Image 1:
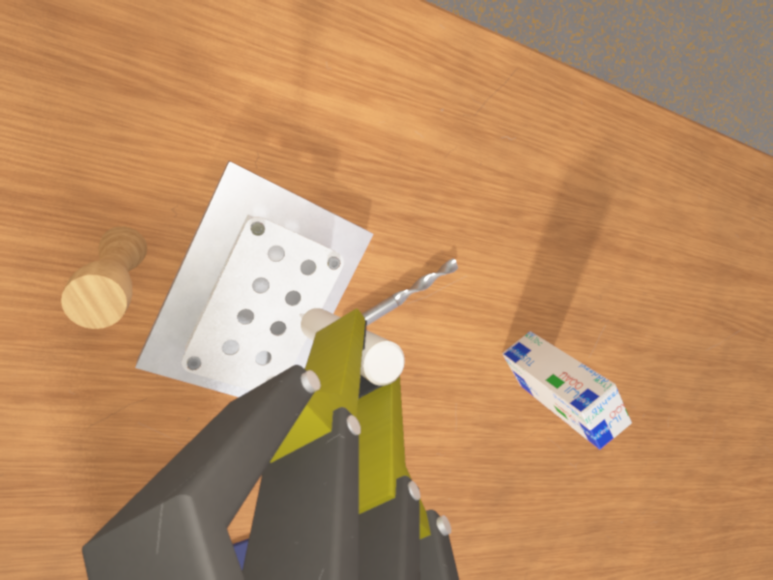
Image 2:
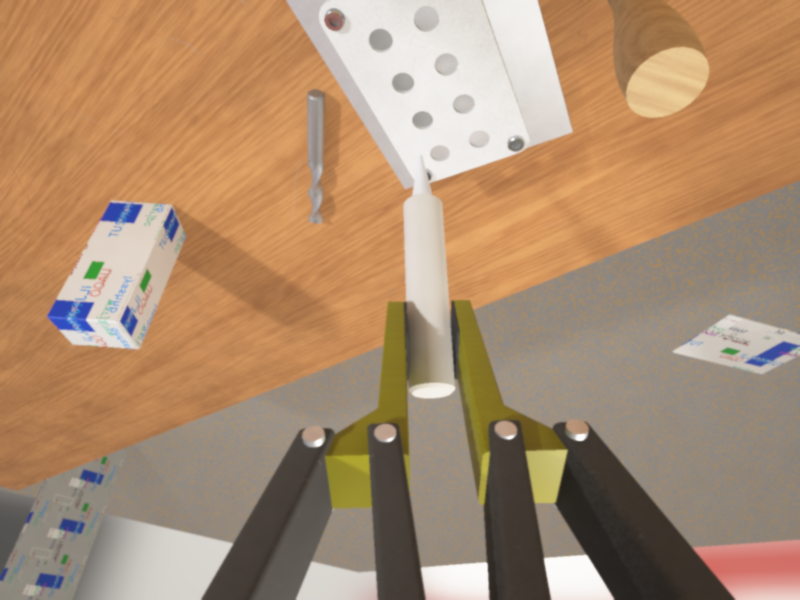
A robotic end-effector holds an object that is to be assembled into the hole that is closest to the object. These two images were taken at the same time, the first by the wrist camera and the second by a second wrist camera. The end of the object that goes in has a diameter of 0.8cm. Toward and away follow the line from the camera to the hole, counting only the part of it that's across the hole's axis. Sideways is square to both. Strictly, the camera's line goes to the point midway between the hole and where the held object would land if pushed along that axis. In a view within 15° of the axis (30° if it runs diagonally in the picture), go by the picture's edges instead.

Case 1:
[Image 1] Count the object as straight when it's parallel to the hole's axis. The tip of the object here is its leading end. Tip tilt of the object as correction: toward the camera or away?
As correction, the tip should be tilted 6.5° toward the camera.

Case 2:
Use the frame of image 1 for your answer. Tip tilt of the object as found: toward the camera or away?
As found, the tip is tilted 6.5° away from the camera.

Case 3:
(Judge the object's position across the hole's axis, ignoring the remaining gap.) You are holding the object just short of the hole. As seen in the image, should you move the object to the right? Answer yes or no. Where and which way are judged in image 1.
Yes

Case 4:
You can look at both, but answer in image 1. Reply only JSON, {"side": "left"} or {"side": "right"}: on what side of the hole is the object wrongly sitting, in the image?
{"side": "left"}

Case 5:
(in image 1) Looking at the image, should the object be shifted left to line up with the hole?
No

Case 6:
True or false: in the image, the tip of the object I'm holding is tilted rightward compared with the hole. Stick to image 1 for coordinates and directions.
False
